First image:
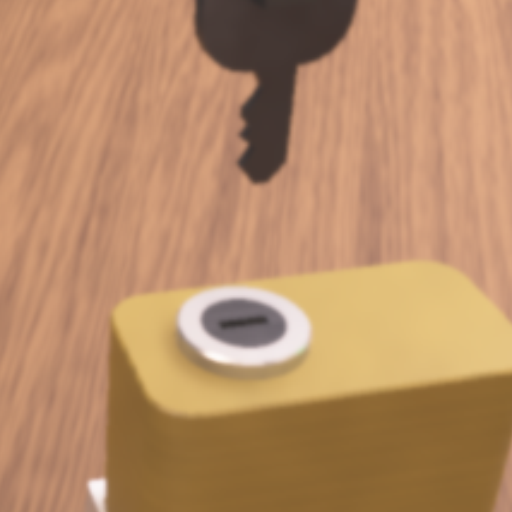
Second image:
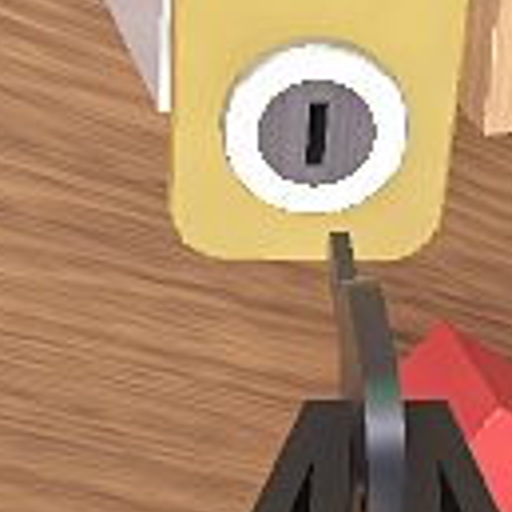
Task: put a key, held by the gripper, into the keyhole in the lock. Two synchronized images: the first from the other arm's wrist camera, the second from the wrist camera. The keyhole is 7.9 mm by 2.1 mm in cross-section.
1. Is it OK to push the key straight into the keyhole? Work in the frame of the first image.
Not yet. Turn the key 5.0° clockwise, as seen from its back end. Then slide it straight in.
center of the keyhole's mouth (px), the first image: (243, 322)
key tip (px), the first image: (258, 180)
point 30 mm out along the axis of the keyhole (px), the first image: (261, 152)
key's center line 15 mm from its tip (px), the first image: (268, 86)
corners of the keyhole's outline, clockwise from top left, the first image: (217, 322), (265, 315), (269, 323), (221, 329)
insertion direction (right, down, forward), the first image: [0.01, 0.85, 0.52]
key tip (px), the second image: (336, 250)
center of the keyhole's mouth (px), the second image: (316, 133)
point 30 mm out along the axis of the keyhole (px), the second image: (342, 275)
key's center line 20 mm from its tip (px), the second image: (358, 368)
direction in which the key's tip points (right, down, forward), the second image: [-0.19, -0.49, 0.85]
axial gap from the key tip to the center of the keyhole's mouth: 25.3 mm
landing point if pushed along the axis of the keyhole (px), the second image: (315, 134)
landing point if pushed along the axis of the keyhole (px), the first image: (243, 322)
